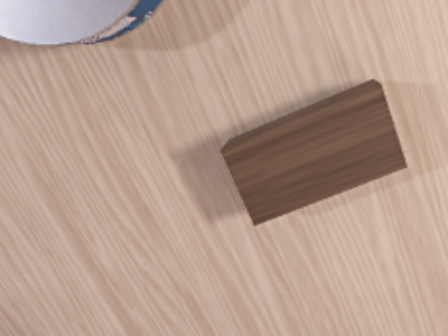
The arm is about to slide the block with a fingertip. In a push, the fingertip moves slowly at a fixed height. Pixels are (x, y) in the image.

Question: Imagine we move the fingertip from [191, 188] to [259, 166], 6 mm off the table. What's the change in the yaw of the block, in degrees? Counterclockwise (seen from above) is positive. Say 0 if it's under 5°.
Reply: 0
